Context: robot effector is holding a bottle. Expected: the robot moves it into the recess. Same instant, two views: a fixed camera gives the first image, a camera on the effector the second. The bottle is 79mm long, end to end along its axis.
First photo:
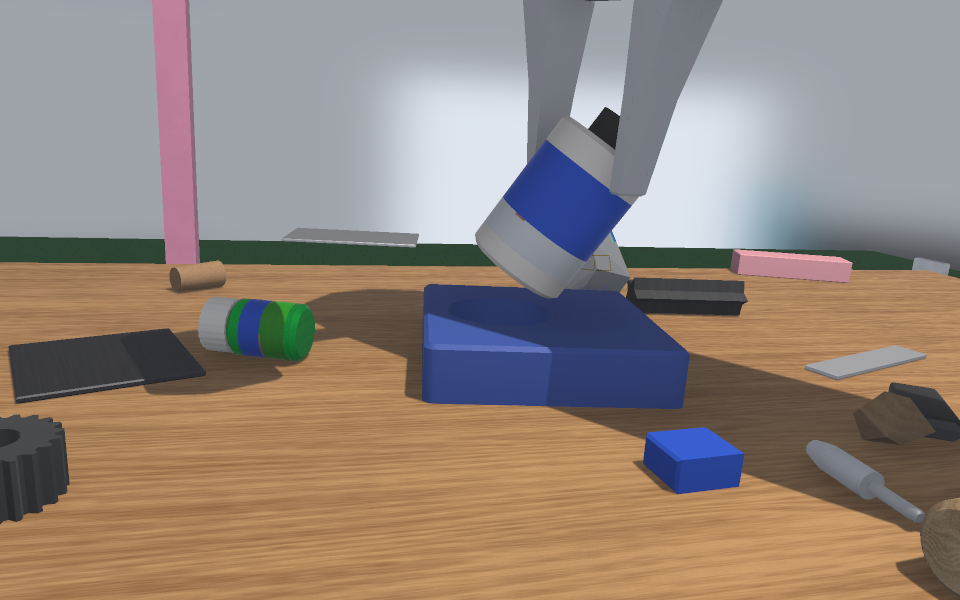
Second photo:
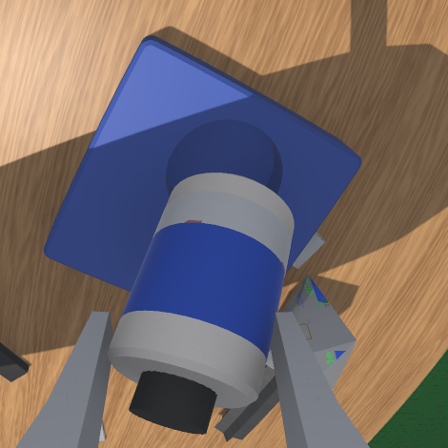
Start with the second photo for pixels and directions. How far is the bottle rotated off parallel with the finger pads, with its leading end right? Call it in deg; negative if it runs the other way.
16
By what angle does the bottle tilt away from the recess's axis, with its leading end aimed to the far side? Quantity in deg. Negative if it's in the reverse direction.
-19
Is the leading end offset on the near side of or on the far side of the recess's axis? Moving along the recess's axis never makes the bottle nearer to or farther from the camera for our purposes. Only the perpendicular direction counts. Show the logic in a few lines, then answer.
The second photo: leading end at (232, 212), recess at (225, 176)
The first photo: leading end at (514, 268), recess at (500, 310)
Let g be the gap along the axis, d the offset away from the second photo's camera, and s the offset to the right in the second photo
s ≈ -2.2 mm
In the second photo it looks 13.3 mm out along the axis: 0.42 g + 0.91 d + 0.01 s = 13.3
In the first photo it looks 19.8 mm out along the axis: 0.97 g + 0.21 d + 0.14 s = 19.8
Solving: g = 19.5 mm, d = 5.6 mm
=> far side
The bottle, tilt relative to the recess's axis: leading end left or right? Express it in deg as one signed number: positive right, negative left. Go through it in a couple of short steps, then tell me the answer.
Leading end at (232, 212)
50 mm back along its center line: (194, 336)
If it were straight, that would be at (260, 296)
The difference has a component of 80.5 px left
At about 3.41 px/mm, that's 80.5 / 3.41 = 23.6 mm
Its rear end leans asin(23.6 / 50) = 28° that way, so its leading end points right
=> 28
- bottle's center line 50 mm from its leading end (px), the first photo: (584, 178)
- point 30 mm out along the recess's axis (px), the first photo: (504, 245)
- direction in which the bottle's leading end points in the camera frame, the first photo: [-0.59, 0.76, 0.25]
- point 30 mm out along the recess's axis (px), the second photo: (237, 211)
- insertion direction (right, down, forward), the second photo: [-0.10, -0.39, 0.92]
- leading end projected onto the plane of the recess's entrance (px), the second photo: (224, 190)
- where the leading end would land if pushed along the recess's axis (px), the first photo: (511, 309)
